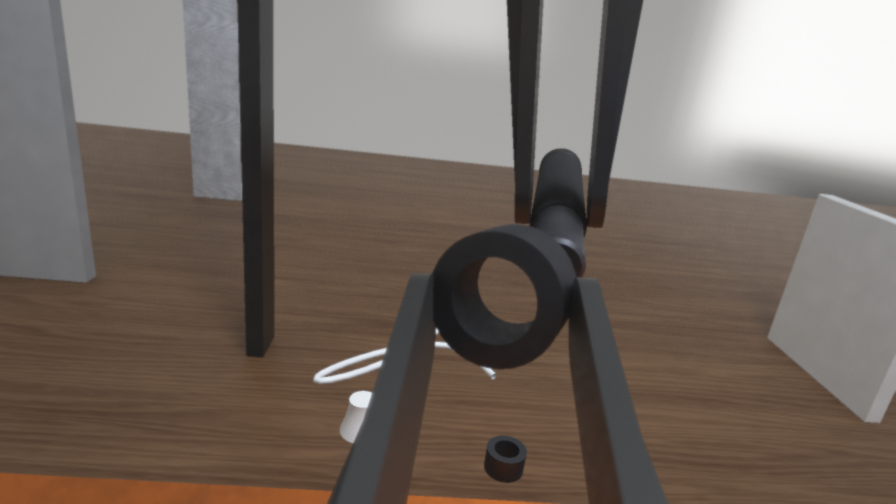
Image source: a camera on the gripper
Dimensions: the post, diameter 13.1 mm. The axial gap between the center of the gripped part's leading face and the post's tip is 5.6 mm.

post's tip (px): (556, 266)
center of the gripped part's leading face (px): (515, 285)
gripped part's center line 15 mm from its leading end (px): (495, 299)
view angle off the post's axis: 23 degrees
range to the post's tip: 12.5 cm
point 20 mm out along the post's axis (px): (554, 307)
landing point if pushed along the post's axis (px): (517, 274)
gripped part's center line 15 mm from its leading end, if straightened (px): (508, 318)
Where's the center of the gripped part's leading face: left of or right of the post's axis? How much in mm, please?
left, 8.4 mm
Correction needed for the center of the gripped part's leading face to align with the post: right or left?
right
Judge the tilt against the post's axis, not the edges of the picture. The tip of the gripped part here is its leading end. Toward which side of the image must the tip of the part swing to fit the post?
Left
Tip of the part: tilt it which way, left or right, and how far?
11° to the left
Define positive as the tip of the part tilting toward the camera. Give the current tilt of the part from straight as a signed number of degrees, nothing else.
-13
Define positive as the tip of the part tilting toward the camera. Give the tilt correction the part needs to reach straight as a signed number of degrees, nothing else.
13
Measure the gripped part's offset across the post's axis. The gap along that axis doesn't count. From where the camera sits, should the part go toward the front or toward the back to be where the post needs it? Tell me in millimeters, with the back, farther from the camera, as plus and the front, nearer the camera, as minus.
-3.3 mm
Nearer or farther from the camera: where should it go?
nearer
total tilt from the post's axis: 17 degrees
